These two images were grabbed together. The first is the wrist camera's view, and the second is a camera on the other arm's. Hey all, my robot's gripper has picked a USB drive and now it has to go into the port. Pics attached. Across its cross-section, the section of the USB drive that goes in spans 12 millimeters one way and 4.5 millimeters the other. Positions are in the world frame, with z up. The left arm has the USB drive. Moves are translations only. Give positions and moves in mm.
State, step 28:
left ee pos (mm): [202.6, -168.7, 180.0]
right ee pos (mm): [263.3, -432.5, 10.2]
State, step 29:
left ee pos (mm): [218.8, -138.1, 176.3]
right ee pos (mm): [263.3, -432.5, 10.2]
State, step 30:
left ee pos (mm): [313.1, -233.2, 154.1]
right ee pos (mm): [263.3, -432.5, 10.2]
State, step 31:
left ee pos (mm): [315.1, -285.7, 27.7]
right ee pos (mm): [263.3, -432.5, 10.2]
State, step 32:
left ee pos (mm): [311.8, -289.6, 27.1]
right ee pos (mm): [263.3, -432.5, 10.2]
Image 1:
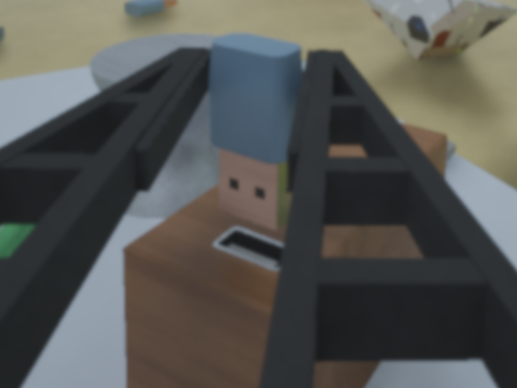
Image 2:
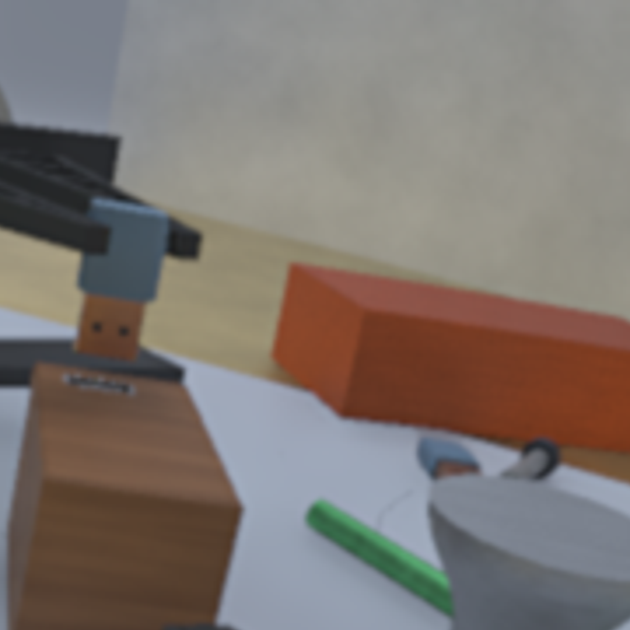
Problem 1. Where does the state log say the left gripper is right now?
[311.8, -289.6, 27.1]

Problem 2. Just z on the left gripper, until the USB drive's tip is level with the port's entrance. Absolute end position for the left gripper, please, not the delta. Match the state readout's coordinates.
[311.8, -289.6, 21.0]

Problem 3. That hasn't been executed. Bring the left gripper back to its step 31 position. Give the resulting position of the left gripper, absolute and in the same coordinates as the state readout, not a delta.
[315.1, -285.7, 27.7]
